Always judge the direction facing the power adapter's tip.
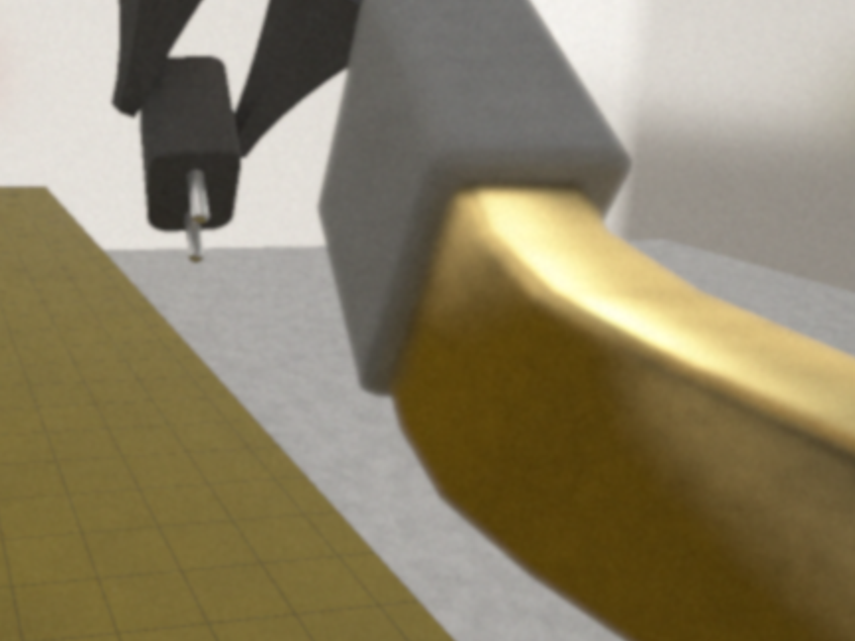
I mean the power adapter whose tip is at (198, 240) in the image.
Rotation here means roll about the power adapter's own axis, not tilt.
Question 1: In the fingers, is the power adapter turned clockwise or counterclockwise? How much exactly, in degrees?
31° counterclockwise
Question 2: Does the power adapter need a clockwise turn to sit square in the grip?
Yes
